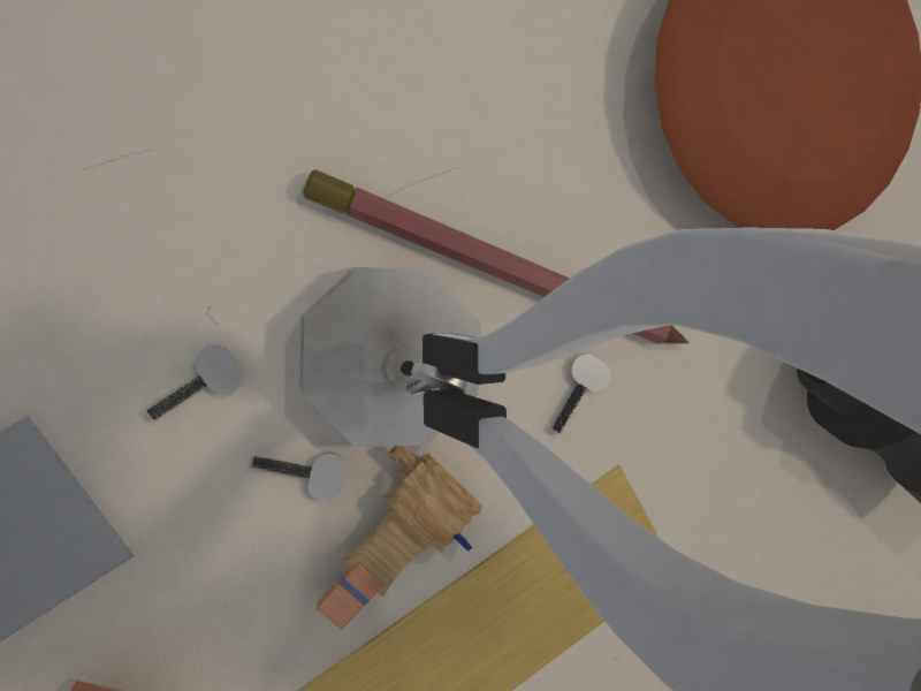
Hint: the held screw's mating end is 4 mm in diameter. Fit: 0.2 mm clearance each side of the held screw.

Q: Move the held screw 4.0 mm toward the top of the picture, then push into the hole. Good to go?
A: No. Tilt the held screw's back end 5° to the left and 14° toward the bottom of the picture, pivoting on its tip. Then make that move, and push it straight in.
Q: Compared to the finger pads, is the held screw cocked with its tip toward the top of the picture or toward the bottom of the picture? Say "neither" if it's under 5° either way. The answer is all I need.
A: down
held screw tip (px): (413, 387)
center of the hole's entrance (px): (408, 368)
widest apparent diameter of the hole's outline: 16 px
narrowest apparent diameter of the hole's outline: 15 px
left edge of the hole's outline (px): (400, 368)
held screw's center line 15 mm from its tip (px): (430, 382)
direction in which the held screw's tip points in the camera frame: [-0.35, 0.14, 0.93]
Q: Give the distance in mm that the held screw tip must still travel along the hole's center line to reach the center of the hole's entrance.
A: Unclear from nearly end-on: about 0 to 17 mm. A side view would settle it.
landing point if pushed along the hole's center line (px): (407, 382)
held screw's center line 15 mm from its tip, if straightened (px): (425, 396)
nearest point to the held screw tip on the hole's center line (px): (414, 372)
